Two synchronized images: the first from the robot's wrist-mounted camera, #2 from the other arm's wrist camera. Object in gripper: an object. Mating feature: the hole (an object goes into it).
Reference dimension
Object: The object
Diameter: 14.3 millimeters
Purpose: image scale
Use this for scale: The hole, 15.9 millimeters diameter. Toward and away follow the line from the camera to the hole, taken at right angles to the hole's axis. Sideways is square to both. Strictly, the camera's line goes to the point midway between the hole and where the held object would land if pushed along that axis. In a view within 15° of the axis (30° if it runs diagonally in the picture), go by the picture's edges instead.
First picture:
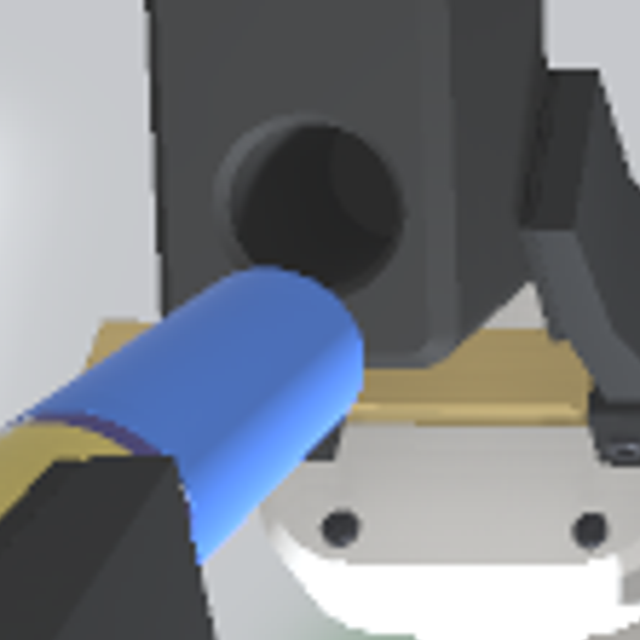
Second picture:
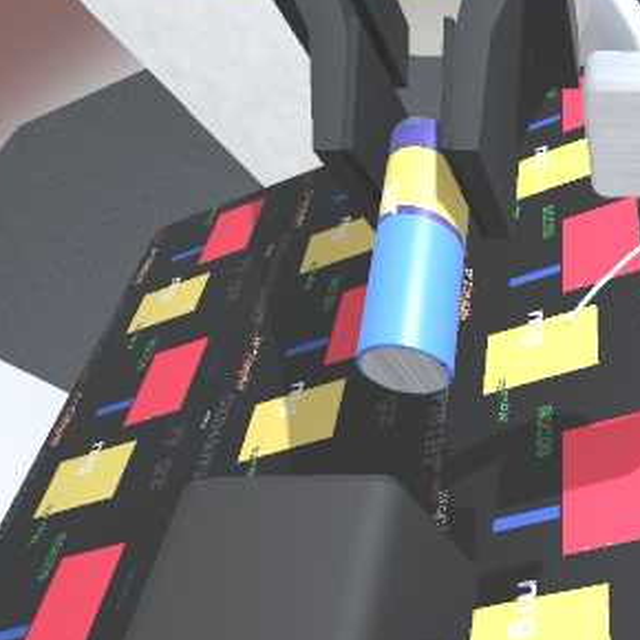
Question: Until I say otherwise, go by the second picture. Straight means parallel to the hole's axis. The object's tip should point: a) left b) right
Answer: a
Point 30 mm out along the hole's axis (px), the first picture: (140, 281)
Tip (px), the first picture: (275, 354)
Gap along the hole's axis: 23 mm
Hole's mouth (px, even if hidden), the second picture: (358, 518)
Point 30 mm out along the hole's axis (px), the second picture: (393, 368)
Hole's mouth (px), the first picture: (308, 208)
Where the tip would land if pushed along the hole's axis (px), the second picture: (378, 495)
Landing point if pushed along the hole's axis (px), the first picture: (380, 286)
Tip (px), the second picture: (405, 372)
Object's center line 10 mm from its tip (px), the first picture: (212, 407)
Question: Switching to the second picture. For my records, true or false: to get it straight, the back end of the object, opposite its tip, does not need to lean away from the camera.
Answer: False
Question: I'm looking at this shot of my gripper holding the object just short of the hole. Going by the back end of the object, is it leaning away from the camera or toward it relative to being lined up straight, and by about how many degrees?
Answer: Toward the camera, 5°
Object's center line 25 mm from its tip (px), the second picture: (420, 253)
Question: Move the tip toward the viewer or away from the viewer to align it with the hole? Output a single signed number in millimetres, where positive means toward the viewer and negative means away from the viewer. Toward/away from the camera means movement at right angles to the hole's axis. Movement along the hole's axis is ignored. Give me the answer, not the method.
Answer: -10
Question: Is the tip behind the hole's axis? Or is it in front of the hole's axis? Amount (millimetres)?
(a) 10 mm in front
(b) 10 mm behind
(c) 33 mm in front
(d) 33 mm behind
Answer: a
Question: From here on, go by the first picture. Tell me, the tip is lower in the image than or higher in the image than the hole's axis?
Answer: Lower
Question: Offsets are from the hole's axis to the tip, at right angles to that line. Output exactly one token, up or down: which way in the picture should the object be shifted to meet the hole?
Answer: up
